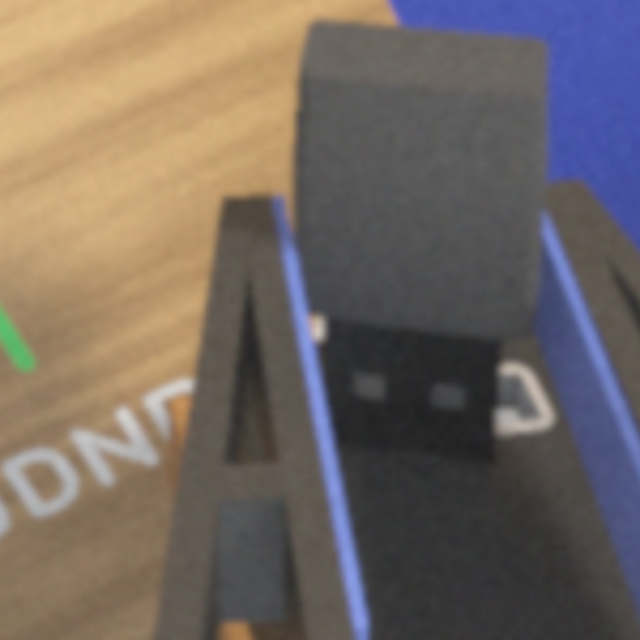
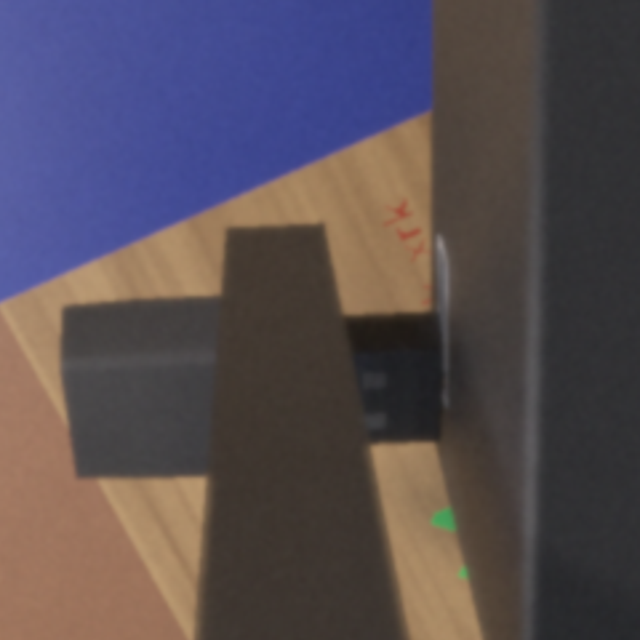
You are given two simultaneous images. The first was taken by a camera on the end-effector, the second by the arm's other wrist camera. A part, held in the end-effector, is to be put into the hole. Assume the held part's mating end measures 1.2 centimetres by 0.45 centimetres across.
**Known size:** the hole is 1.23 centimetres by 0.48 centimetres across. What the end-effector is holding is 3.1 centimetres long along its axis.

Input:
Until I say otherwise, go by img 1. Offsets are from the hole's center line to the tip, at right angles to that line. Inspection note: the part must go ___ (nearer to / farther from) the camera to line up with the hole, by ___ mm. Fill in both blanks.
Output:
Farther from, 4 mm
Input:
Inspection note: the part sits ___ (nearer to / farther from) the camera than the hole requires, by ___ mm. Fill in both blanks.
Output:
Nearer to, 4 mm
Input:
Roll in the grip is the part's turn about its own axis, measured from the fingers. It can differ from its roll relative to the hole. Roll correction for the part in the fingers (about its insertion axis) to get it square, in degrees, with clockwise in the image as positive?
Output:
-14.6°
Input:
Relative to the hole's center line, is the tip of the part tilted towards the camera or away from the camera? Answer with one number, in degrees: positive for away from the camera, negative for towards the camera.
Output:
-0.9
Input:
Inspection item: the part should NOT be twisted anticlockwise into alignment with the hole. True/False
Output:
False
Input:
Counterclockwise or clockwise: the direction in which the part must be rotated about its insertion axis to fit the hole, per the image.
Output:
counterclockwise
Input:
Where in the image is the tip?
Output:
[408, 431]
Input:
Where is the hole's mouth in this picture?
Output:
[451, 406]
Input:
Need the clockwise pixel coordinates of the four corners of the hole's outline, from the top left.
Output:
[360, 393], [519, 372], [543, 419], [379, 442]
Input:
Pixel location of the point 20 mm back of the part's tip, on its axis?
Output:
[418, 199]
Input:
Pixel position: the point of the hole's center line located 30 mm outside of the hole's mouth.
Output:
[481, 56]
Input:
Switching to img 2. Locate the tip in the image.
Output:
[440, 377]
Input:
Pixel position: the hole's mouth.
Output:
[443, 321]
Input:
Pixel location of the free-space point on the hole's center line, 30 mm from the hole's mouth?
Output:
[86, 335]
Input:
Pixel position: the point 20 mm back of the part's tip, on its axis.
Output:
[201, 387]
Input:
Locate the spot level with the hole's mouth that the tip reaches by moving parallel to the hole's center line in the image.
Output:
[446, 376]
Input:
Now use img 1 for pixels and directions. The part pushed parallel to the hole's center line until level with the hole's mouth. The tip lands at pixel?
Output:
[408, 437]
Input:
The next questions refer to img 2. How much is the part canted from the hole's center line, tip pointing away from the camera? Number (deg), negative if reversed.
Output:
-1.7
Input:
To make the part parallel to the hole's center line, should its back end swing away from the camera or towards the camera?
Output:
towards
